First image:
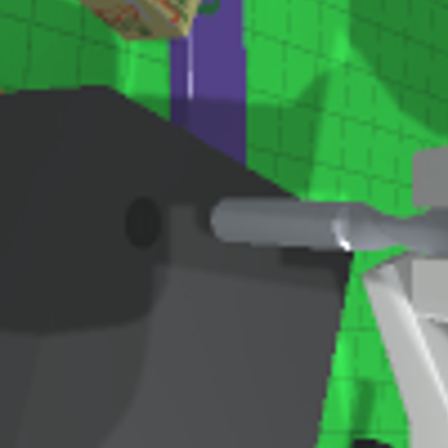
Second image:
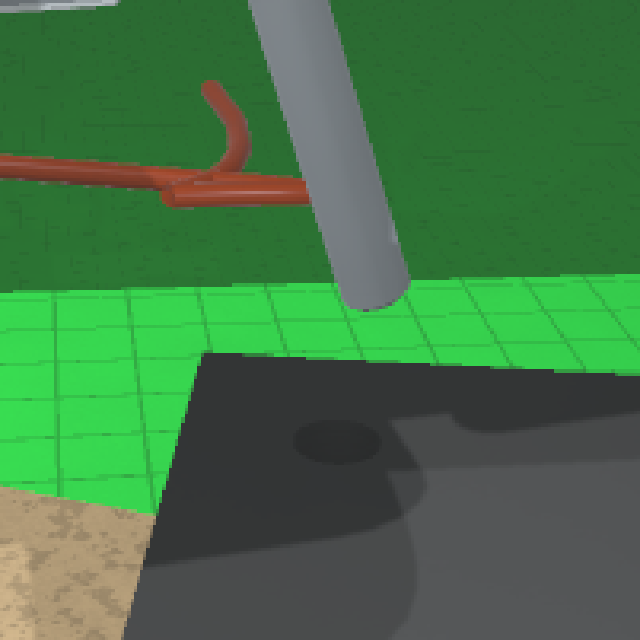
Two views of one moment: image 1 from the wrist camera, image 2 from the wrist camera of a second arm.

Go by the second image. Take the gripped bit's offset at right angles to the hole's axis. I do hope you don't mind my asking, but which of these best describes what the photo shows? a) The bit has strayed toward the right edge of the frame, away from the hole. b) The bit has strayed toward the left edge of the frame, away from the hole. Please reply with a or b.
a
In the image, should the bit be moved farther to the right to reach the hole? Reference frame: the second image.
No
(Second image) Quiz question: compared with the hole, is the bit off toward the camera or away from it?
Away from it
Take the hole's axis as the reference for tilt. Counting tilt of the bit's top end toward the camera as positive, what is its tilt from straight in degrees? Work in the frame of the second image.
7°
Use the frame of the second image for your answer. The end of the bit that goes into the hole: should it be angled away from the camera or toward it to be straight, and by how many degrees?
Toward the camera, 7°
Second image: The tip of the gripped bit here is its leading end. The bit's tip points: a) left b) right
b
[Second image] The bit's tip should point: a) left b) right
a
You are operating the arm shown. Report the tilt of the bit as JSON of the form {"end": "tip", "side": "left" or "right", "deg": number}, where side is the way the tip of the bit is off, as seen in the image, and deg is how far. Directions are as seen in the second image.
{"end": "tip", "side": "right", "deg": 18}
